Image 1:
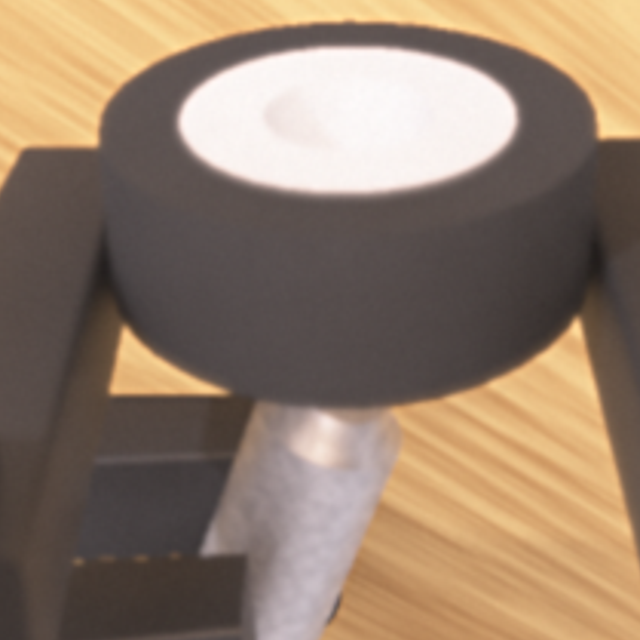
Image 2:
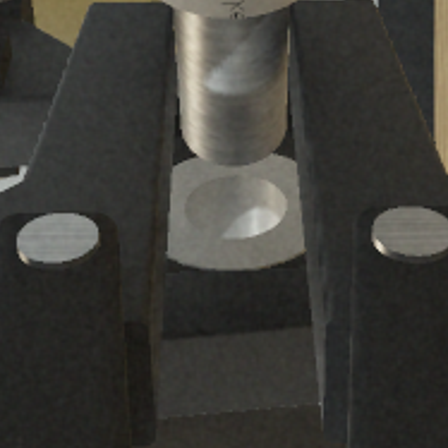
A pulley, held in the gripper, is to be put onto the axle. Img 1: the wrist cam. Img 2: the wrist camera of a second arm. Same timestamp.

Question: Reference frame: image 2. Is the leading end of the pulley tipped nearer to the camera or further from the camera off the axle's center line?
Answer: Further

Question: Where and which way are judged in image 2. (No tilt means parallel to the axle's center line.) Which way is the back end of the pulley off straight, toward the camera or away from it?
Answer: Toward the camera, by 19°.

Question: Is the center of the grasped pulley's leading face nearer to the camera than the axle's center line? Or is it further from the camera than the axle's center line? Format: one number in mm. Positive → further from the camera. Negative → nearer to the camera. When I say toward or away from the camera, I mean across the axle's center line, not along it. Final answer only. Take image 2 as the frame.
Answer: -2.1

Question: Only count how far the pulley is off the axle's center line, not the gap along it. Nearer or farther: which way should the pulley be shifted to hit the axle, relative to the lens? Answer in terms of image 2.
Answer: Farther
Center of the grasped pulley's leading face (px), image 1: [350, 278]
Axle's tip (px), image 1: [341, 394]
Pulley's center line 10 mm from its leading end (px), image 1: [348, 128]
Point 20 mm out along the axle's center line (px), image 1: [449, 124]
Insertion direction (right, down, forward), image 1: [-0.32, 0.84, 0.45]
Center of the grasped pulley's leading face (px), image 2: [235, 205]
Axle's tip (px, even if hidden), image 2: [233, 136]
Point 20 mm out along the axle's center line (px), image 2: [236, 251]
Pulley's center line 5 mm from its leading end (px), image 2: [237, 246]
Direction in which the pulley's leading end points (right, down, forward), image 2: [-0.05, -0.87, -0.48]
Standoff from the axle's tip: 8.3 mm
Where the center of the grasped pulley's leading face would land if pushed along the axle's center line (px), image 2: [234, 155]
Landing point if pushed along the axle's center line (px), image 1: [309, 386]

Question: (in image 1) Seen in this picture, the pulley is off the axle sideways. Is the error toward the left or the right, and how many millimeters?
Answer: Toward the left, 2.1 mm
